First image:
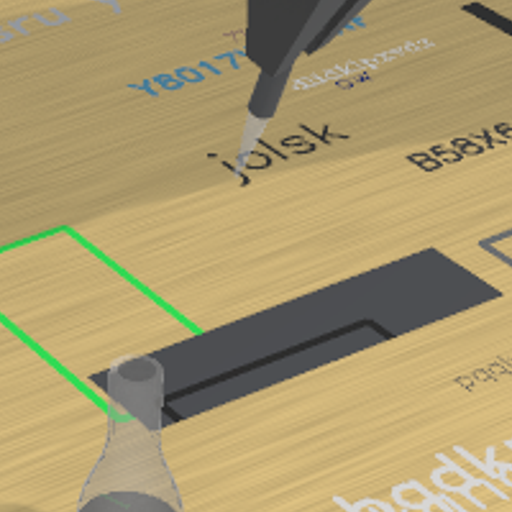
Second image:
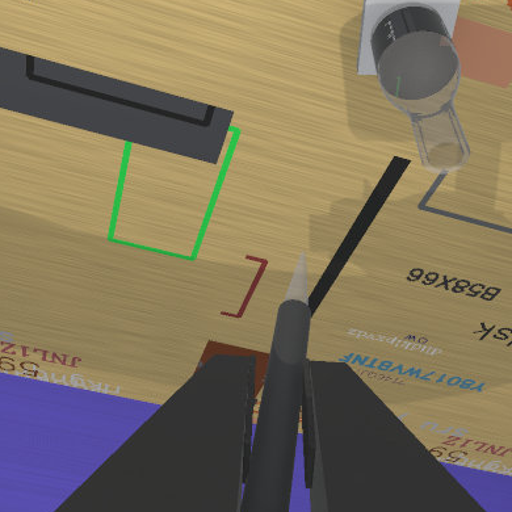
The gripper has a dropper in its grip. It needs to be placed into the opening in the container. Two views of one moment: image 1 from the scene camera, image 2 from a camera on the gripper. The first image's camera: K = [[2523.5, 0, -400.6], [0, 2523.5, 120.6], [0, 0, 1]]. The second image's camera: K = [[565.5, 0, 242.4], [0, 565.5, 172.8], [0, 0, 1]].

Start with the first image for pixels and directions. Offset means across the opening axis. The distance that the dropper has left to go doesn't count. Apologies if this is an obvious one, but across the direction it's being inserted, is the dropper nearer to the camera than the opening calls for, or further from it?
further
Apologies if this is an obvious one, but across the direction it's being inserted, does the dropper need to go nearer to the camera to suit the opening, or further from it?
nearer
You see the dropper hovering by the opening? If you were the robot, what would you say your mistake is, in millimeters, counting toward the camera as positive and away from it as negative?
-33.7 mm
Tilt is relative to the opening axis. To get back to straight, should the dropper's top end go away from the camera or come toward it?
Away
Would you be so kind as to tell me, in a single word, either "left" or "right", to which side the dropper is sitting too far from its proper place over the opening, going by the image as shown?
right
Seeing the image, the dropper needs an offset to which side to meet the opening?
The left
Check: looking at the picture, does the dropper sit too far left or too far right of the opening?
Too far right
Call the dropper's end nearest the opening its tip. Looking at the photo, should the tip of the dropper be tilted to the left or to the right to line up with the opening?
To the right.
